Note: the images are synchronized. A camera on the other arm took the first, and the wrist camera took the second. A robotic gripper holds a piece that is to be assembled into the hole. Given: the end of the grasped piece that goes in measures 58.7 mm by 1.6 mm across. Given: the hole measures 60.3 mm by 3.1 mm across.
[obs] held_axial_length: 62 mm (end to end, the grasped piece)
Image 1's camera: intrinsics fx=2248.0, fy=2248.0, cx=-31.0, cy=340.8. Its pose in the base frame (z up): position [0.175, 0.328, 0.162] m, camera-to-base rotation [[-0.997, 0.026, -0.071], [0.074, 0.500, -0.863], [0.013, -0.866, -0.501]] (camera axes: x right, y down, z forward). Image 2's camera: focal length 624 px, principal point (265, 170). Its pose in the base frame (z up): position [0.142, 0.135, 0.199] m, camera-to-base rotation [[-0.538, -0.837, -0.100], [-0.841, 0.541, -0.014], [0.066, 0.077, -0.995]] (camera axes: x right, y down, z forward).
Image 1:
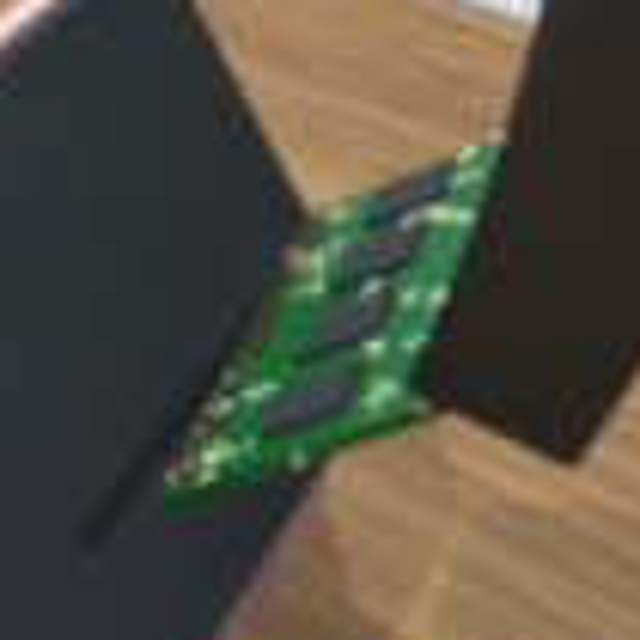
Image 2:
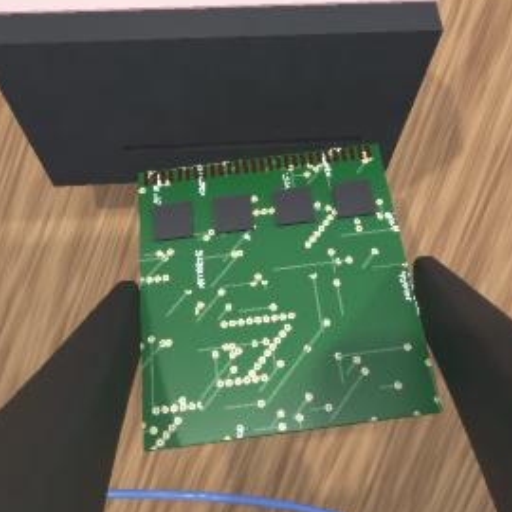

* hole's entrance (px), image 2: (246, 144)
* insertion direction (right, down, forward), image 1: [-0.75, 0.29, 0.59]
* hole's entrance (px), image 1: (201, 395)
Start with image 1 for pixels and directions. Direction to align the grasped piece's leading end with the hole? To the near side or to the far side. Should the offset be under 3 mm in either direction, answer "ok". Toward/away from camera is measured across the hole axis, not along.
ok
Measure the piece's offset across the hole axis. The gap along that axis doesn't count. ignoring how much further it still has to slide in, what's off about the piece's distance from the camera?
it's too far
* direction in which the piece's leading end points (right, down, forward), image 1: [-0.77, 0.32, 0.56]
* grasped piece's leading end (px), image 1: (247, 346)
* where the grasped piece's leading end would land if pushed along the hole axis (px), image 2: (256, 138)
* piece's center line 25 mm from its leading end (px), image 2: (270, 254)
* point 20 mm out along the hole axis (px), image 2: (251, 215)
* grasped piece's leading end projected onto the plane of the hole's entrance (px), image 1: (199, 363)
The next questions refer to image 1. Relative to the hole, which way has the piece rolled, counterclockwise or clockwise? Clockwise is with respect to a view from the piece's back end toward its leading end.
counterclockwise
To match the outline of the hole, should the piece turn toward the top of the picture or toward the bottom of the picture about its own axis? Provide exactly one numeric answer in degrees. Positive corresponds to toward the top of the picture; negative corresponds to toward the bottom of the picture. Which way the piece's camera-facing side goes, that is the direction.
4.3
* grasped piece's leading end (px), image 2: (258, 159)
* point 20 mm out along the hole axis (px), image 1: (368, 337)
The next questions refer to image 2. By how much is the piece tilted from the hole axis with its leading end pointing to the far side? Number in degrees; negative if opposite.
0.3
